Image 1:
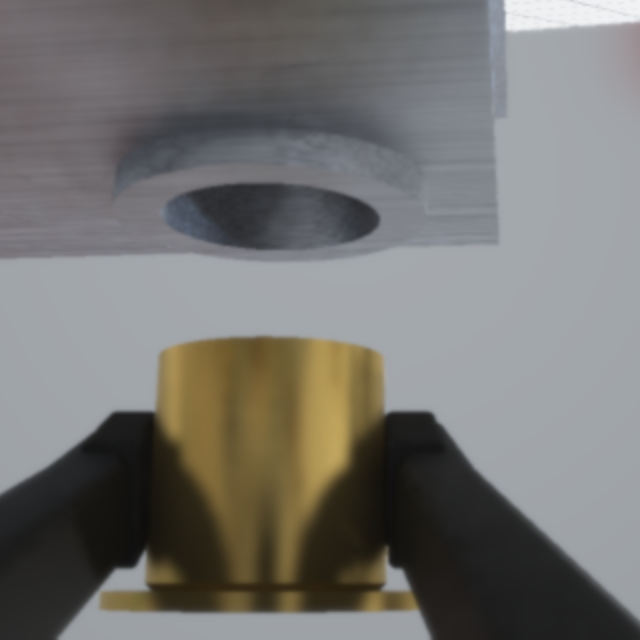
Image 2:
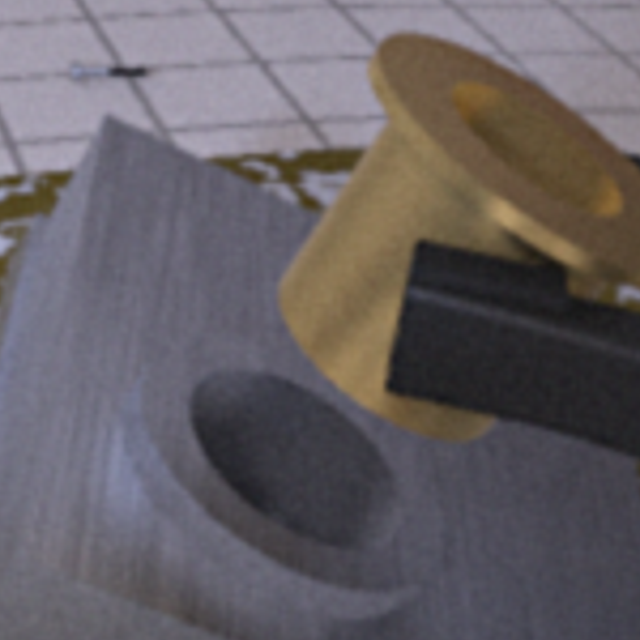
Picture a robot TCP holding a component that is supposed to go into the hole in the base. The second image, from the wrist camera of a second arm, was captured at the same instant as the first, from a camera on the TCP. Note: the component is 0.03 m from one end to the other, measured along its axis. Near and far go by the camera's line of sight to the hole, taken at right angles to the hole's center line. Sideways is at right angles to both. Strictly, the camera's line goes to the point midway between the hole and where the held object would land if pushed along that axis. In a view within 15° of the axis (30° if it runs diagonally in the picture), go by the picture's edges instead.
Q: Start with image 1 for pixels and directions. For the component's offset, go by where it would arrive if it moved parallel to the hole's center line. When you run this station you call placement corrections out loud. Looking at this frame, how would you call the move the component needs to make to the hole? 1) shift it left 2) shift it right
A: 1
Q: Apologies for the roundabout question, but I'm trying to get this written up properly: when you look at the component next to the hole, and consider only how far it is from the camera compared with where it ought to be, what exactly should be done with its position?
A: Move it farther from the camera
